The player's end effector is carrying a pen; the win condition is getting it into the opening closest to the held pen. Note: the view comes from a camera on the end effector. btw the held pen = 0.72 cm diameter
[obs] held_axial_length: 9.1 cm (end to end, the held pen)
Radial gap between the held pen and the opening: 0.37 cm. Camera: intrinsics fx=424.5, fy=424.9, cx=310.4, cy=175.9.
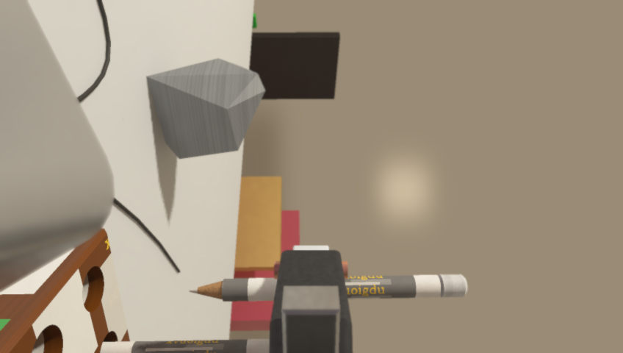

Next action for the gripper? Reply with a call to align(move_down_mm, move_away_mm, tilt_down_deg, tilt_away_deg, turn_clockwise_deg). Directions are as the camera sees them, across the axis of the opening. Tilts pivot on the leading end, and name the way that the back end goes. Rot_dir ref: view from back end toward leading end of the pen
align(-1.1, 0.0, 0, 0, 0)

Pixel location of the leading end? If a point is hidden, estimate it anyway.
(189,290)

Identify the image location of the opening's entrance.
(93,288)

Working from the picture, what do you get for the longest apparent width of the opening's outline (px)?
46 px

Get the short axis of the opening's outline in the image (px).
21 px

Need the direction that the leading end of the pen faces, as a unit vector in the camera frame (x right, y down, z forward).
[-1.00, 0.01, -0.02]

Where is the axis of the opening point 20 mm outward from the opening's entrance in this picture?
(155,287)

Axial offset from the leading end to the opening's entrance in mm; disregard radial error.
31 mm

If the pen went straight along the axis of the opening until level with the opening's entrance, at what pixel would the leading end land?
(93,292)

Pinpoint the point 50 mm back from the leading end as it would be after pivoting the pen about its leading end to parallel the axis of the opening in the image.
(341,288)
